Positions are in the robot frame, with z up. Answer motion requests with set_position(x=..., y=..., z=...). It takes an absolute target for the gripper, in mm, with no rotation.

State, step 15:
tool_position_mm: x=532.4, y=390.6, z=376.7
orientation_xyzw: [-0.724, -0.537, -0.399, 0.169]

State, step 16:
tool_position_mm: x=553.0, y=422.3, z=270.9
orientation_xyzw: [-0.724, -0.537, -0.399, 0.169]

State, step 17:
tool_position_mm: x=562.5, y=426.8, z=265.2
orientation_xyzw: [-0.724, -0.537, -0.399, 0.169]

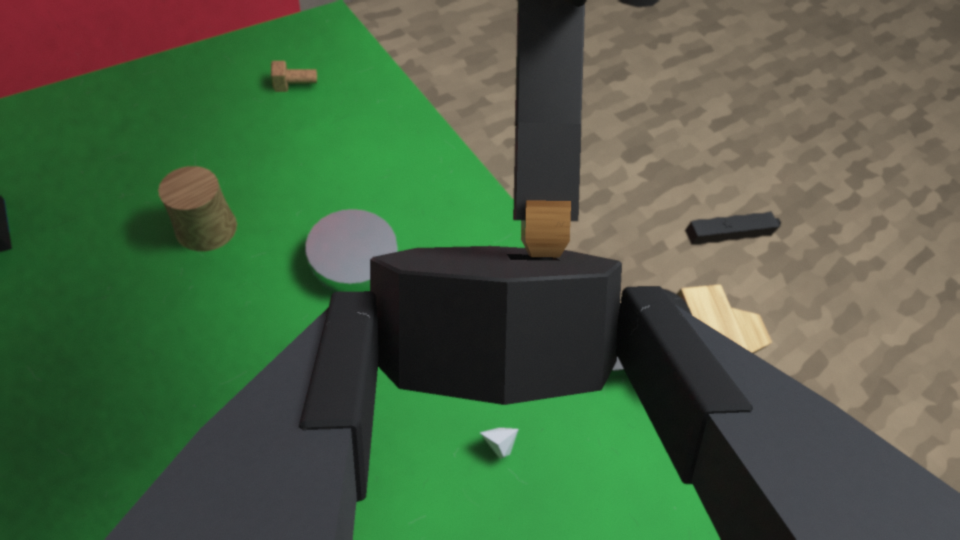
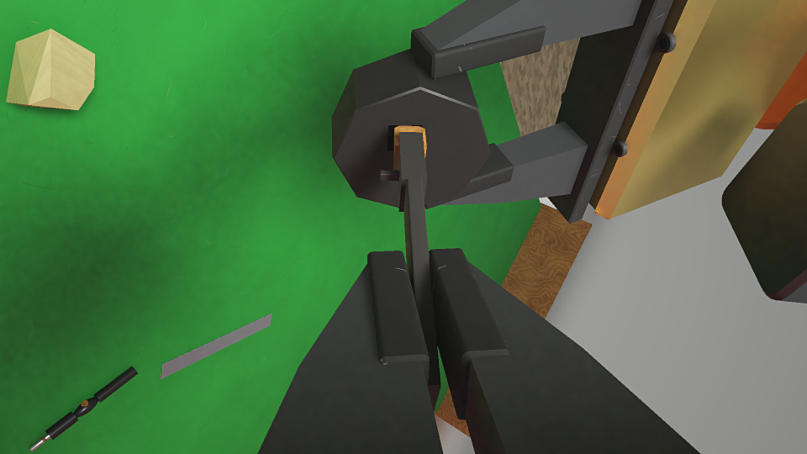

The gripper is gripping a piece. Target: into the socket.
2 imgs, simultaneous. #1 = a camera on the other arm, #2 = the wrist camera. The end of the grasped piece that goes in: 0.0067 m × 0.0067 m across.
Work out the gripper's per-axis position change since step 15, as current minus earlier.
x=30.1, y=36.2, z=-111.5
